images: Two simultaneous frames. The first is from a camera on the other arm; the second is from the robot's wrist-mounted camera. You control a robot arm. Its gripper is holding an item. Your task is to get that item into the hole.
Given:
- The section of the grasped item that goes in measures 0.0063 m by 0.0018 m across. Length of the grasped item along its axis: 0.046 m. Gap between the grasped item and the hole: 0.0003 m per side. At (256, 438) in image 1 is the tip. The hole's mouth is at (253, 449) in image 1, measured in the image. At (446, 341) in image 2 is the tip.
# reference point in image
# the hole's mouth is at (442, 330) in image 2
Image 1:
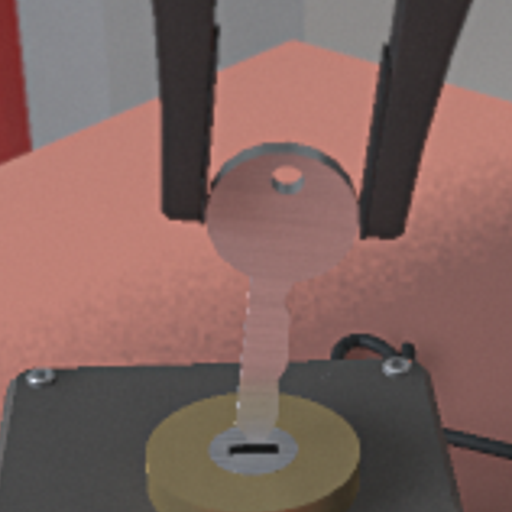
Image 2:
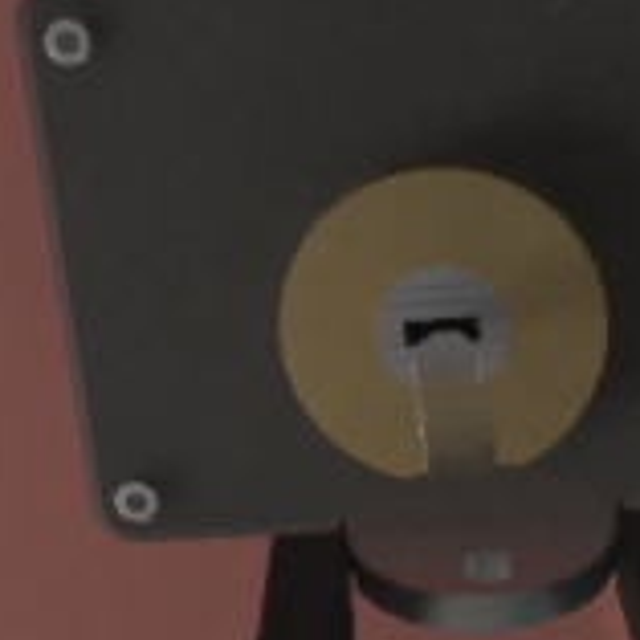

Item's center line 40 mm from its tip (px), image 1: (285, 191)
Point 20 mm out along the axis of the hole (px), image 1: (250, 325)
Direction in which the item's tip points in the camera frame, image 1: [-0.17, 0.76, 0.62]
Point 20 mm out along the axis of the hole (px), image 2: (430, 402)
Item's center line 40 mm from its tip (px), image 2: (485, 566)
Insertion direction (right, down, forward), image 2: [0.09, -0.33, 0.94]
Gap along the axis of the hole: 2.1 mm
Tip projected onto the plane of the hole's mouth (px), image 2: (447, 334)
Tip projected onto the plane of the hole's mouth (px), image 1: (257, 450)
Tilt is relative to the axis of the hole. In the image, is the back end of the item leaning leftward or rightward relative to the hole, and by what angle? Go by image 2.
Rightward, 7°
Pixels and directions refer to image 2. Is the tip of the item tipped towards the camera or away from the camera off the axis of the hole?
Towards
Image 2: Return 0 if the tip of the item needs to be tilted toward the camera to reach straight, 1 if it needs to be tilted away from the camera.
1
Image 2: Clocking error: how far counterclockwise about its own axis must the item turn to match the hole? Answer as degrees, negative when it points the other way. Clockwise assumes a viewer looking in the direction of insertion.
2
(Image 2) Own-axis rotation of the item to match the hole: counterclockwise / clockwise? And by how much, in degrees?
Counterclockwise, 2°
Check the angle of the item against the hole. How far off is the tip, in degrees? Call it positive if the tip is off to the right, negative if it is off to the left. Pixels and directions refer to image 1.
-6°
